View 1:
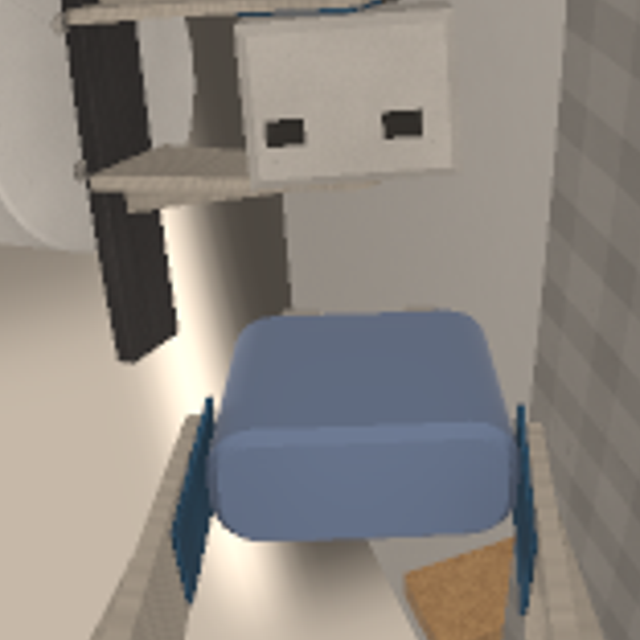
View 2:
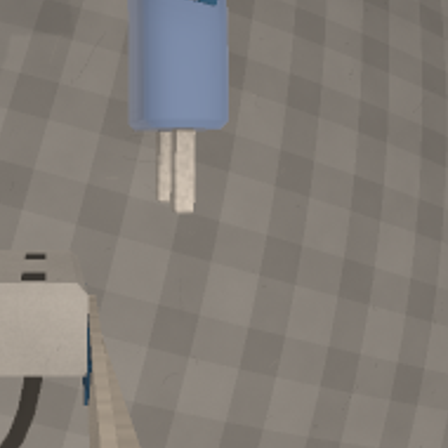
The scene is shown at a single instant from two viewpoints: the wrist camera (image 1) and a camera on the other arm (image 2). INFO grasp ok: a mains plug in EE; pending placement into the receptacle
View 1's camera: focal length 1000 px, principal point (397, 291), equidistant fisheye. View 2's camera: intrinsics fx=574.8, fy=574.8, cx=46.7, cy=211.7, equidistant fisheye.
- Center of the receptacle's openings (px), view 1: (343, 128)
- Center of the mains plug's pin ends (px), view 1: (360, 316)
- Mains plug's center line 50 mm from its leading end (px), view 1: (363, 460)
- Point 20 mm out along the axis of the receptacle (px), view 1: (342, 155)
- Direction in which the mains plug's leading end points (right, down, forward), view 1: [-0.04, -0.38, 0.93]
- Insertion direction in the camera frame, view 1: [-0.04, -0.38, 0.93]
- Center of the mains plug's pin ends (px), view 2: (172, 206)
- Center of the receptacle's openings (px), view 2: (34, 265)
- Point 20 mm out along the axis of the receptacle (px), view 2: (34, 179)
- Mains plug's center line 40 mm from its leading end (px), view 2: (172, 35)
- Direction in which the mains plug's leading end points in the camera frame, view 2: [0.00, 0.99, 0.12]
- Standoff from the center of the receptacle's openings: 14 mm
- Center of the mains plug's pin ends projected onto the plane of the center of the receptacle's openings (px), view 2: (170, 264)
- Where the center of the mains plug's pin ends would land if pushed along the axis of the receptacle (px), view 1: (359, 288)

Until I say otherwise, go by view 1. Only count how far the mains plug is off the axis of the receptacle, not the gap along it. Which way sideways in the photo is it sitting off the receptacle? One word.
right

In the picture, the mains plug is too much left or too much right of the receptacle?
Too much right

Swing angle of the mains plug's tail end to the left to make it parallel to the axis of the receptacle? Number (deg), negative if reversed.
0

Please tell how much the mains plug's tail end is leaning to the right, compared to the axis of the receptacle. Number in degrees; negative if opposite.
0

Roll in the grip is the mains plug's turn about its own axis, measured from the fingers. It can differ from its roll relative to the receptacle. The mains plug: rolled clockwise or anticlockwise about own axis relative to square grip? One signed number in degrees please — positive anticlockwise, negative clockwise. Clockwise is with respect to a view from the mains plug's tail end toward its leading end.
2

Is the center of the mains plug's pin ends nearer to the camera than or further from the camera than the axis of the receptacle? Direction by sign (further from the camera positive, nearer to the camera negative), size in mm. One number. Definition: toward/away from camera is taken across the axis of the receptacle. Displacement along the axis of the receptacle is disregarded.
32

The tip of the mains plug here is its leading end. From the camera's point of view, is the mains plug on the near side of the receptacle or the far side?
The far side.

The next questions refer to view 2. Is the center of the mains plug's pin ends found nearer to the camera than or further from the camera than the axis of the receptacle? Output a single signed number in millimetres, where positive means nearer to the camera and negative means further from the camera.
-4

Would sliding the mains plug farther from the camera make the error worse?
Yes
